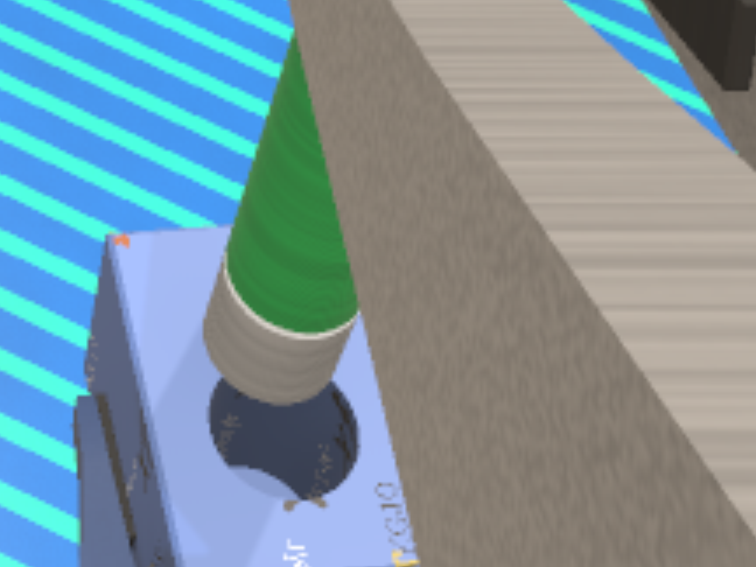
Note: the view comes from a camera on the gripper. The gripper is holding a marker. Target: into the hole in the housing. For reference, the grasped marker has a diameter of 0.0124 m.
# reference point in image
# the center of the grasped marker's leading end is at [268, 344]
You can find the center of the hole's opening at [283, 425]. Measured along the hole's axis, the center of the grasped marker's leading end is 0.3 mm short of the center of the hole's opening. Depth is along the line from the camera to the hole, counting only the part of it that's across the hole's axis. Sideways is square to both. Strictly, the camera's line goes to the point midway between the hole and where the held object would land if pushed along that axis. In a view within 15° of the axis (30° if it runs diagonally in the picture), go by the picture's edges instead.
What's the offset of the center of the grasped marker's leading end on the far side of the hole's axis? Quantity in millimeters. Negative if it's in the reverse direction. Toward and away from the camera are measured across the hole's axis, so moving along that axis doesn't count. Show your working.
Leading end at [268, 344], hole at [283, 425]
Gap along the axis ≈ 0.3 mm
Pushed straight in, it lands at [267, 346]
Its miss has a component of 67.2 px away from the camera
Scale that way ≈ 9.95 px/mm
Offset = 67.2 / 9.95 = 6.8 mm
So: 6.8
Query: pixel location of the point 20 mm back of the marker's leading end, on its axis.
[309, 230]
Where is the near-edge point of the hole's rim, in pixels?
[263, 493]
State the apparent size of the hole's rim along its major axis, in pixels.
161 px
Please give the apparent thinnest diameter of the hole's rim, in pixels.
133 px
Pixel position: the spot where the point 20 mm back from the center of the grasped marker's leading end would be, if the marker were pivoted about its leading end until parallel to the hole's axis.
[302, 230]
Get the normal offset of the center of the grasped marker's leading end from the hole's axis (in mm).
7.5 mm
